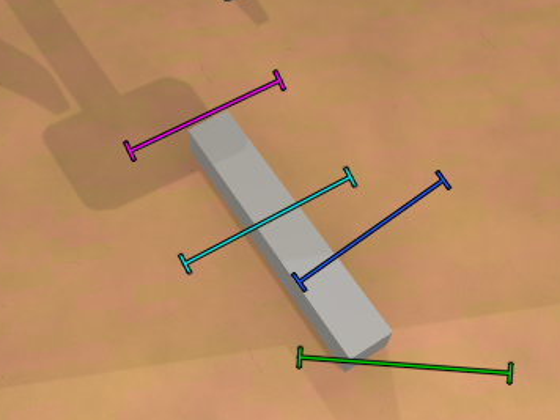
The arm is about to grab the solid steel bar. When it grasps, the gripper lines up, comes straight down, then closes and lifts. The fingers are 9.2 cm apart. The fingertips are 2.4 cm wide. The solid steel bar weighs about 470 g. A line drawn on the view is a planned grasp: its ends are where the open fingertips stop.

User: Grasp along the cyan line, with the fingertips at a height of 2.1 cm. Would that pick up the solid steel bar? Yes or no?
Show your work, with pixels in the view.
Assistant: Open fingertips: (184, 263) and (350, 176)
Way in: clear.
Between the pads: nothing. They close 0.2 cm short of it.
Answer: No
